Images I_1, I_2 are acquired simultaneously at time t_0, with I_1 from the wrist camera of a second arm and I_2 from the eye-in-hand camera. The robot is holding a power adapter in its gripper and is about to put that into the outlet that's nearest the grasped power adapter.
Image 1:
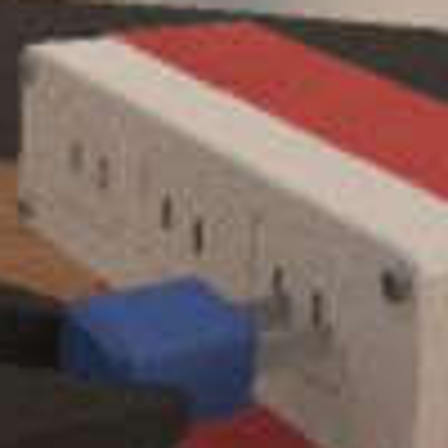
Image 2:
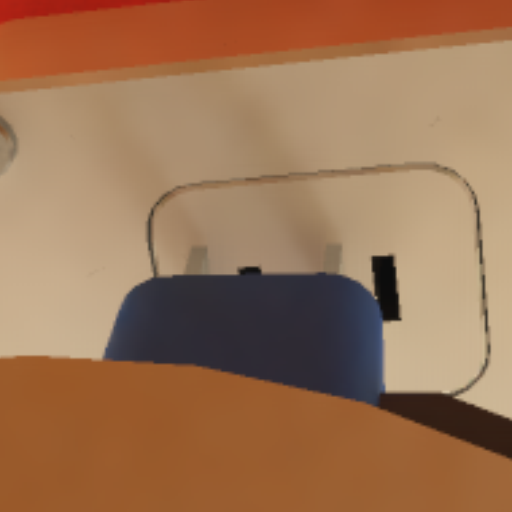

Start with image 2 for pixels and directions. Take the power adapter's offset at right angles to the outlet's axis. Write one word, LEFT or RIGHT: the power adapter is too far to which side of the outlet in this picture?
LEFT
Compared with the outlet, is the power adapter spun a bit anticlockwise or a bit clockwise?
clockwise
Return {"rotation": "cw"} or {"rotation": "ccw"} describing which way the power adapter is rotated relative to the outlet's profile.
{"rotation": "cw"}
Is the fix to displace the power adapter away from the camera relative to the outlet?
Yes
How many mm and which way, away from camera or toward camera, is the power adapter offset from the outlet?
1.5 mm toward the camera.
